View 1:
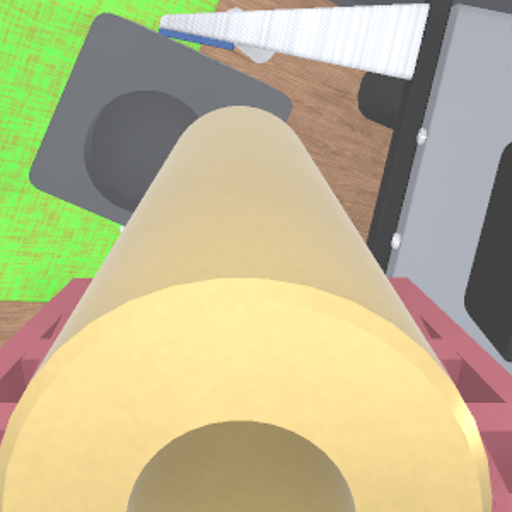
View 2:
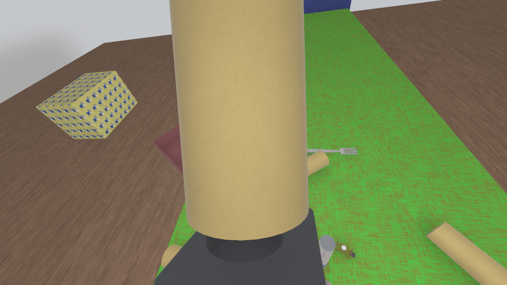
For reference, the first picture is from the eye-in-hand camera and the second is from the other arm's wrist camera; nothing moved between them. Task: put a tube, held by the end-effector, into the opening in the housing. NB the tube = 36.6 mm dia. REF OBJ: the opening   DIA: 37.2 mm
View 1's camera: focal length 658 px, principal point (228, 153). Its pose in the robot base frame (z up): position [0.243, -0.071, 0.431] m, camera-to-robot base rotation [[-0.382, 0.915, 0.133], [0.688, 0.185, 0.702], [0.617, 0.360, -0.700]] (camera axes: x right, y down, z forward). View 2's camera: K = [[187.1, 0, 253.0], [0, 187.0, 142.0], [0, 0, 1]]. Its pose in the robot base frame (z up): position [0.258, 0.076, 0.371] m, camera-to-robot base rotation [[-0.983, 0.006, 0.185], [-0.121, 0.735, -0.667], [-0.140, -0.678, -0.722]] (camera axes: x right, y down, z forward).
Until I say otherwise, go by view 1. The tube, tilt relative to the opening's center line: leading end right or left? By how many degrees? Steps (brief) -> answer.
Leading end at (239, 176)
50 mm back along its center line: (239, 230)
If it were straight, that would be at (256, 230)
The difference has a component of 17.1 px left
At about 5.41 px/mm, that's 17.1 / 5.41 = 3.2 mm
Its back end leans asin(3.2 / 50) = 4° that way, so its leading end points right
Final answer: 4 deg right
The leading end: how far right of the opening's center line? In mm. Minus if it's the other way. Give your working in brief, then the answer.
Leading end at (239, 176), opening at (147, 152)
Gap along the axis ≈ 25.9 mm
Pushed straight in, it lands at (233, 159)
Its miss has a component of 86.3 px right
Scale that way ≈ 3.38 px/mm
Offset = 86.3 / 3.38 = 25.5 mm
Final answer: 25.5
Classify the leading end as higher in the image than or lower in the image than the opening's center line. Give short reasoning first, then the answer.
Leading end at (239, 176), opening at (147, 152)
Gap along the axis ≈ 25.9 mm
Pushed straight in, it lands at (233, 159)
Its miss has a component of 6.9 px down in the image
Scale that way ≈ 3.32 px/mm
Offset = 6.9 / 3.32 = 2.1 mm
Final answer: Lower
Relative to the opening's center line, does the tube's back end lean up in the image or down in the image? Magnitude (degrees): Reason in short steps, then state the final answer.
Leading end at (239, 176)
50 mm back along its center line: (239, 230)
If it were straight, that would be at (256, 230)
The difference has a component of 0.7 px down in the image
At about 5.25 px/mm, that's 0.7 / 5.25 = 0.1 mm
Its back end leans asin(0.1 / 50) = 0° that way
Final answer: 0 deg
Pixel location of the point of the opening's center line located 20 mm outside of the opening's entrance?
(141, 165)
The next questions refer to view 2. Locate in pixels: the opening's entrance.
(244, 231)
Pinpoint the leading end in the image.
(248, 205)
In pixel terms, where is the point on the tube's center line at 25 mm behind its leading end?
(243, 125)
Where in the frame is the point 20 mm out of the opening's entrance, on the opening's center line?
(243, 191)
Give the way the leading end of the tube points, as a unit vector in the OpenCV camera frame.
[0.05, 1.00, 0.08]
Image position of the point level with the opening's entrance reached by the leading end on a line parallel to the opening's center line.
(251, 278)
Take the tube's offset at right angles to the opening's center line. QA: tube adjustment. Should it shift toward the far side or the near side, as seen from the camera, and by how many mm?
Far side, 25.6 mm
